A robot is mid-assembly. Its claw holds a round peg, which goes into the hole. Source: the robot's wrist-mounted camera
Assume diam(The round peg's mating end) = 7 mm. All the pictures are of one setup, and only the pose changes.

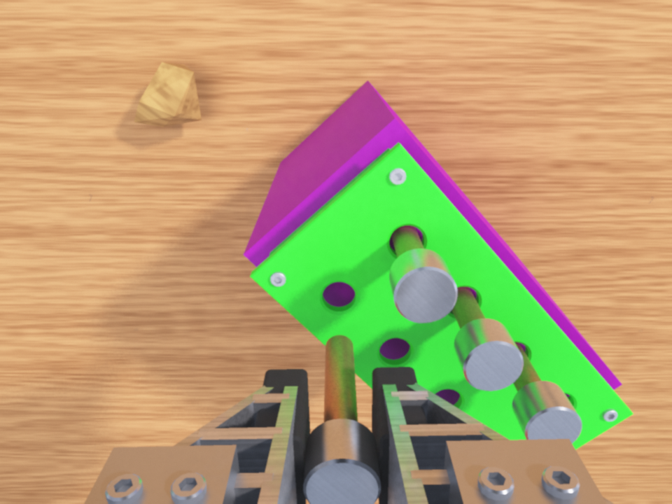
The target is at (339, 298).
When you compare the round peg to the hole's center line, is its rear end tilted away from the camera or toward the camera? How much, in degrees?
0.0°
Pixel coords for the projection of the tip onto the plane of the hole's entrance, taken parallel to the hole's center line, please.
(338, 314)
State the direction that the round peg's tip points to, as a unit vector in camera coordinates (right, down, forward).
[0.00, -0.39, 0.92]
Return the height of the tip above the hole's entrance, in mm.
15.2

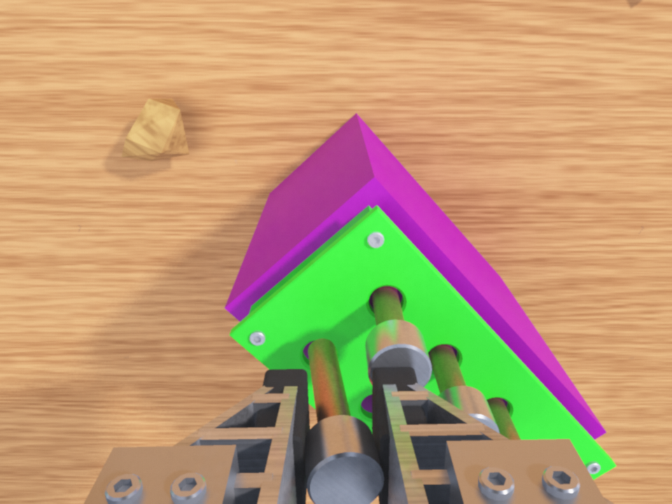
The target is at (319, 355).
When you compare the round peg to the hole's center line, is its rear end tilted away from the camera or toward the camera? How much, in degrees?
2.8° toward
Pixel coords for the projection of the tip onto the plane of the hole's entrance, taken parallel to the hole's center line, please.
(322, 330)
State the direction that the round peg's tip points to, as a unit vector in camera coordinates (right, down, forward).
[-0.12, -0.34, 0.93]
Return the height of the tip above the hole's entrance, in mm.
8.9

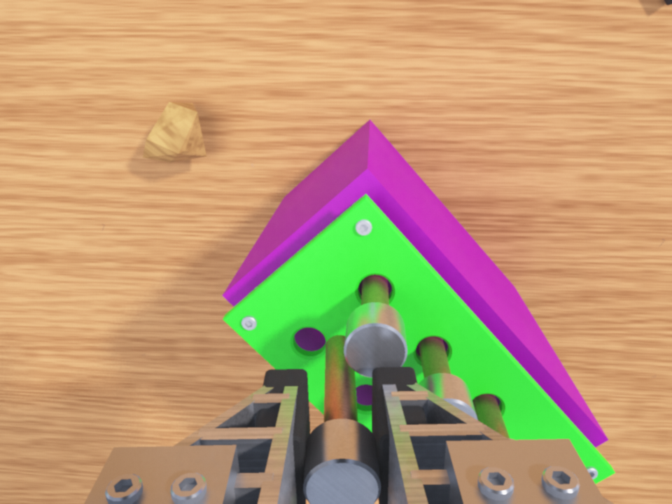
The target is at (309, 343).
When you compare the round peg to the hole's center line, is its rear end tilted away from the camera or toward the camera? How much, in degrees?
1.6° away
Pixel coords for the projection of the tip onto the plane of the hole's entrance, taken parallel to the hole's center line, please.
(341, 322)
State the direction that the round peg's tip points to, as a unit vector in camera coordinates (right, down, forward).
[0.00, -0.39, 0.92]
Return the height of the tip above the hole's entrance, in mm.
11.7

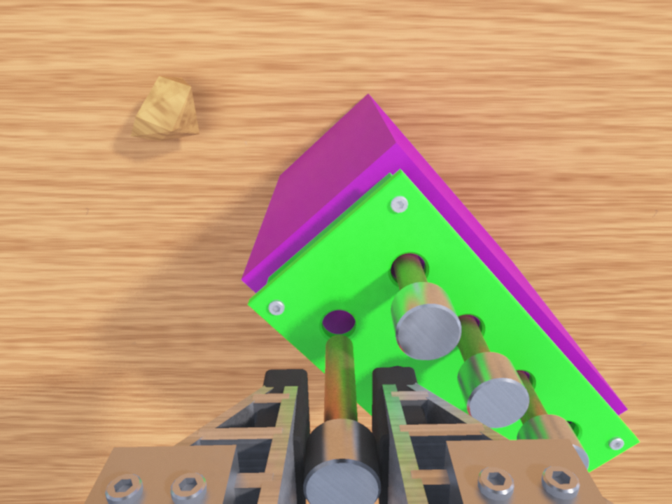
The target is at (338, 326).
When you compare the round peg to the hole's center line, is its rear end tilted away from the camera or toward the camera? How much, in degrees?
0.0°
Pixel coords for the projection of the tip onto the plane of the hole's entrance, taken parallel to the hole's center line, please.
(338, 326)
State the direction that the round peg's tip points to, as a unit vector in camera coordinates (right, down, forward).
[0.00, -0.39, 0.92]
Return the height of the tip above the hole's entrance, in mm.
9.1

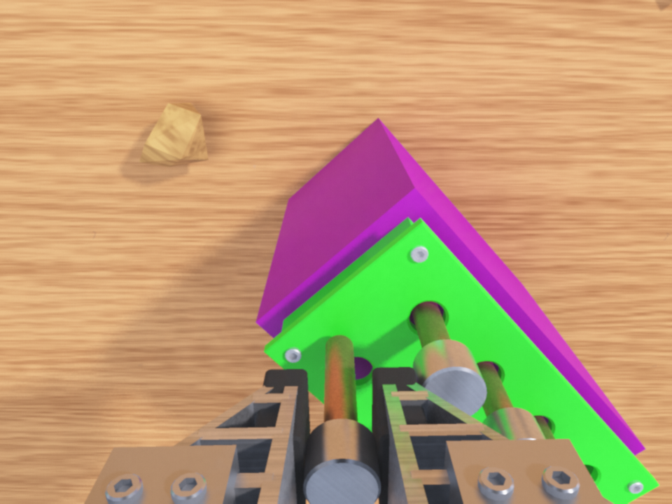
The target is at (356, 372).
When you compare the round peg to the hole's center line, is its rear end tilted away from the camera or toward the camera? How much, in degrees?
0.0°
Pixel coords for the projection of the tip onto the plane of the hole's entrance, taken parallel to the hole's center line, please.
(339, 339)
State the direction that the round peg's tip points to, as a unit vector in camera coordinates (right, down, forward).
[0.00, -0.39, 0.92]
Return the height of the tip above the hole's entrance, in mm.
2.5

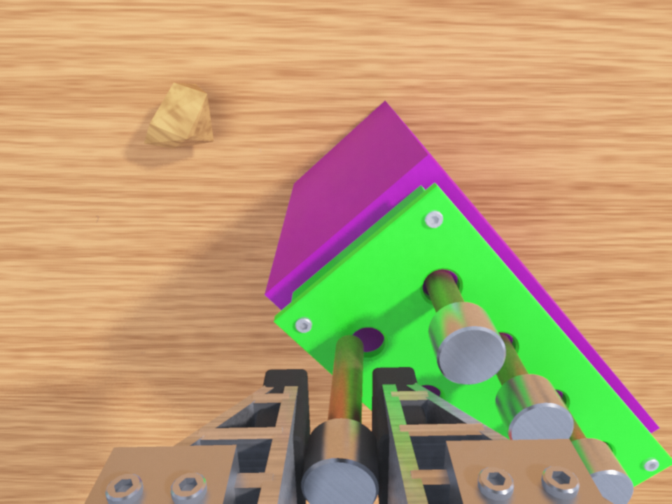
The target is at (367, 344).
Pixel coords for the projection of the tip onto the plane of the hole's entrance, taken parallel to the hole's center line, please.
(349, 338)
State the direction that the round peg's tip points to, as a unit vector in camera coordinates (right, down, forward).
[0.06, -0.38, 0.92]
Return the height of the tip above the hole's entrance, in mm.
3.1

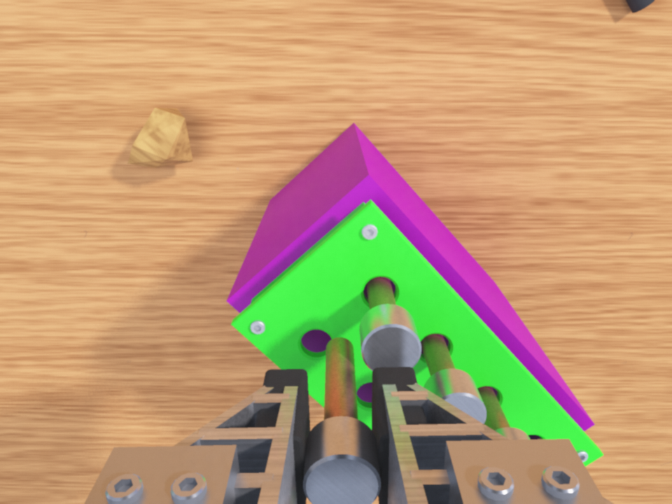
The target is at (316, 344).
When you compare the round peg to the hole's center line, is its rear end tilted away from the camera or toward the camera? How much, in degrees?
0.1° away
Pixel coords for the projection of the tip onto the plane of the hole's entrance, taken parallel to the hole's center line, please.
(339, 317)
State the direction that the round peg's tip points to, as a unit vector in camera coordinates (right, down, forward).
[0.00, -0.36, 0.93]
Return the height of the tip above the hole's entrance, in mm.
16.2

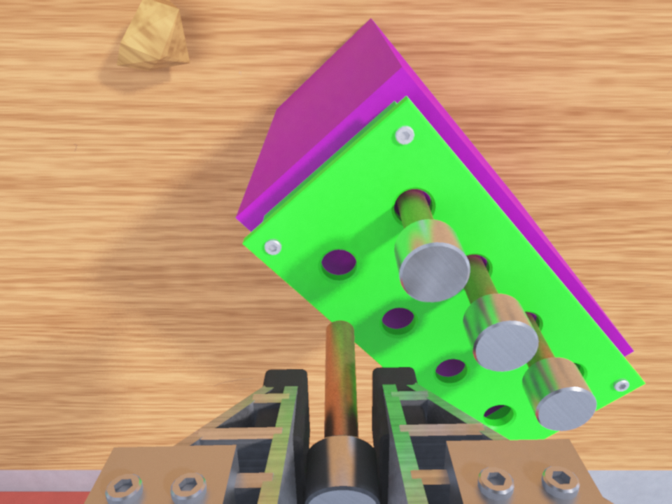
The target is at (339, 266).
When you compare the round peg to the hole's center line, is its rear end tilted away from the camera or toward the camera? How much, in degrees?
6.8° away
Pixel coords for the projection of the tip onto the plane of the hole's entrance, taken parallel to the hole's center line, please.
(339, 303)
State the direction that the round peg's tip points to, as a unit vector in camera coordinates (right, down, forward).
[0.00, -0.59, 0.81]
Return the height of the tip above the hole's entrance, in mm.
10.8
